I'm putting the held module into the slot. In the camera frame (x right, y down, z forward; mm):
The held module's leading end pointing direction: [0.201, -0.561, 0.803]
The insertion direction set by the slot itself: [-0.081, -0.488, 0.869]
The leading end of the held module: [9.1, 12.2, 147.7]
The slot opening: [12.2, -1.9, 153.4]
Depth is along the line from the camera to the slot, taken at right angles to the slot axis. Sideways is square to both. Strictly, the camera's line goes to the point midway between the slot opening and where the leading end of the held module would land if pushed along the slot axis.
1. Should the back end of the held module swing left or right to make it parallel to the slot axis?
right
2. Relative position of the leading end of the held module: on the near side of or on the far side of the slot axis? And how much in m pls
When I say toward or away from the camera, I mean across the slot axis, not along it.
far side, 0.0081 m
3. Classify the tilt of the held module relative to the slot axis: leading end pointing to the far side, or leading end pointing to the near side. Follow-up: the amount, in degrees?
near side, 1 degree
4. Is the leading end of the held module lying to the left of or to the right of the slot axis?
left
